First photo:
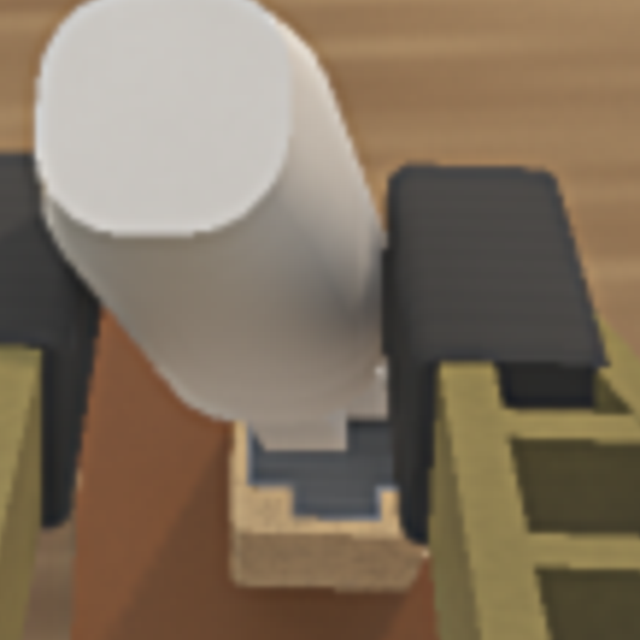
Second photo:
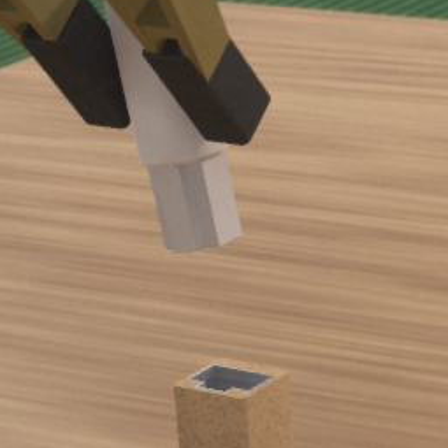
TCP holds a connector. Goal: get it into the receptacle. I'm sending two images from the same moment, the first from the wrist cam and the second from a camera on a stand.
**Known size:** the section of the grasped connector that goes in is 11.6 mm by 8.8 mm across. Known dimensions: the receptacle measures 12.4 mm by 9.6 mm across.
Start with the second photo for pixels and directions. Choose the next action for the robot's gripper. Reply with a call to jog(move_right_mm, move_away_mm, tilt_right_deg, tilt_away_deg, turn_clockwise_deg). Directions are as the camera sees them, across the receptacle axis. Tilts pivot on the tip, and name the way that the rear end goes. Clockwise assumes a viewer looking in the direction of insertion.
jog(2.8, -1.1, 8, -6, -1)
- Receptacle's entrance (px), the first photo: [337, 433]
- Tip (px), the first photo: [309, 365]
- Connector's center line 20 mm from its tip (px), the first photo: [260, 279]
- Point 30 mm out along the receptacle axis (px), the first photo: [360, 332]
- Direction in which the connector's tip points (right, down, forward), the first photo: [0.20, 0.35, 0.92]
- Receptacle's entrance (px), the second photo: [231, 377]
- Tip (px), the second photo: [204, 243]
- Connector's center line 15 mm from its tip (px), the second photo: [185, 156]
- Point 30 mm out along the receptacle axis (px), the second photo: [218, 211]
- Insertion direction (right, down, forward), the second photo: [0.03, 0.92, 0.40]
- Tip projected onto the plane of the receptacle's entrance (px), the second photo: [214, 376]
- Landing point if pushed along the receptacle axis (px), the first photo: [297, 443]
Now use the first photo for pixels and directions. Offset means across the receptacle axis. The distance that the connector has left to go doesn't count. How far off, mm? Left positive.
3 mm
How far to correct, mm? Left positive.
-3 mm
